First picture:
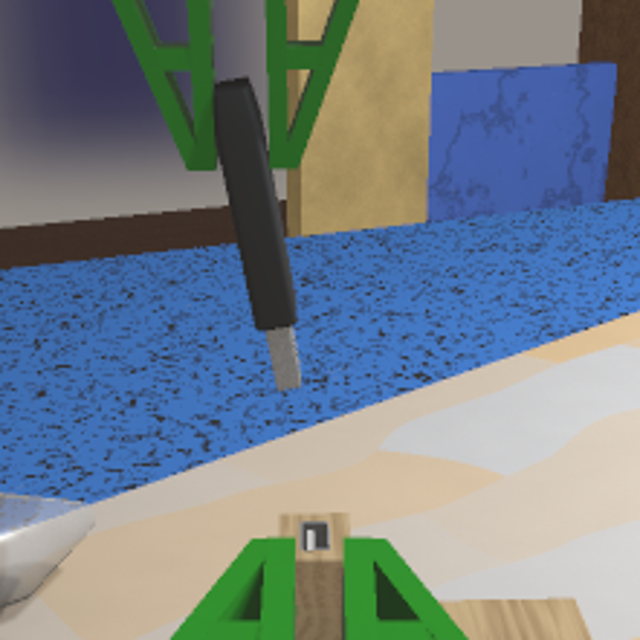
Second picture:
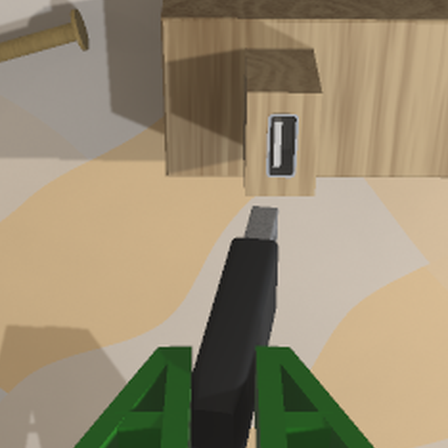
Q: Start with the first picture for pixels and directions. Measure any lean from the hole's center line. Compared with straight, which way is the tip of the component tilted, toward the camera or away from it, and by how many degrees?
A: Away from the camera, 3°
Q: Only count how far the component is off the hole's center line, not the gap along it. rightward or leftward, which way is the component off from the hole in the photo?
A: leftward
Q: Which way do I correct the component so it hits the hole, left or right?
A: right
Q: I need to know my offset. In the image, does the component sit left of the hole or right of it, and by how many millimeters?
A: Left of it, 4.6 mm
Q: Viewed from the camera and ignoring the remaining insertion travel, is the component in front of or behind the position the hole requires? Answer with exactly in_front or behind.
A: in_front
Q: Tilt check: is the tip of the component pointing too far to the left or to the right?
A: right
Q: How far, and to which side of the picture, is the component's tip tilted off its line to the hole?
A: 10° to the right
